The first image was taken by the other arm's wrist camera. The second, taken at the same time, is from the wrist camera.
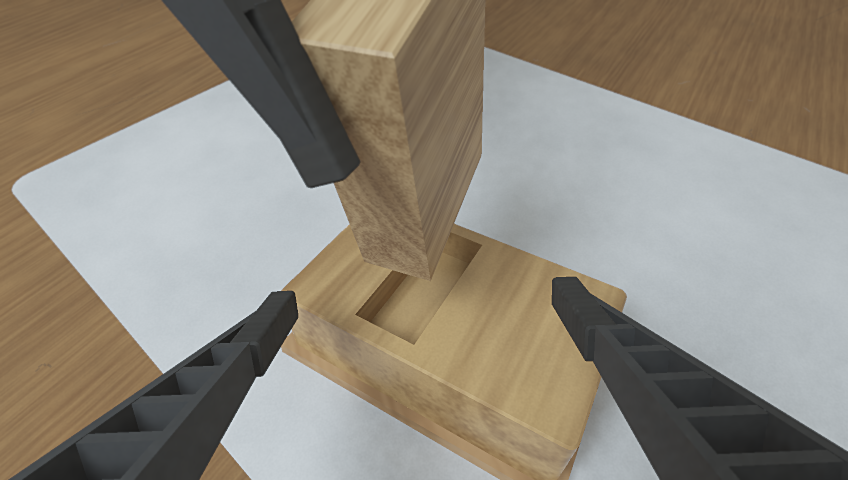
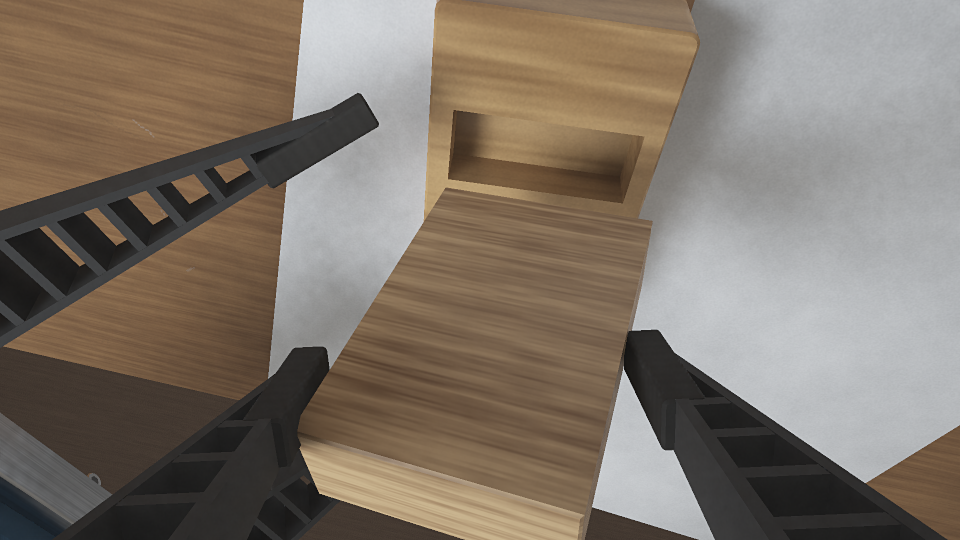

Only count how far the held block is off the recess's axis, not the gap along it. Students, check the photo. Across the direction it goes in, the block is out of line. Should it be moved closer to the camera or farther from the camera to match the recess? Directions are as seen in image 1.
Closer
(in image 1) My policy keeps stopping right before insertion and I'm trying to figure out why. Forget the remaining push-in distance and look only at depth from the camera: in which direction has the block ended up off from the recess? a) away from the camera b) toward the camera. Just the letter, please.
a
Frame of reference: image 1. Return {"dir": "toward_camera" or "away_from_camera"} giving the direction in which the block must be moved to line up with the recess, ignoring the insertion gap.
{"dir": "toward_camera"}
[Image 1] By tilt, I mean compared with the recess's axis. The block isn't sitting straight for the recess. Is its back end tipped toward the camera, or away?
Toward
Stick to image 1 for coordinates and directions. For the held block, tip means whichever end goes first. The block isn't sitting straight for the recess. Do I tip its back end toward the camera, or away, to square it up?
Away
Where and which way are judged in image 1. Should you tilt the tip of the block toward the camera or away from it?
toward
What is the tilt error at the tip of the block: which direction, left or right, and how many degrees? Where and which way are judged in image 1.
Right, 6°
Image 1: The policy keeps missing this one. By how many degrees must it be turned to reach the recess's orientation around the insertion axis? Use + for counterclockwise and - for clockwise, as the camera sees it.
-9°
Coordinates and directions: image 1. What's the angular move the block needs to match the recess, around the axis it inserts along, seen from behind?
9 degrees clockwise
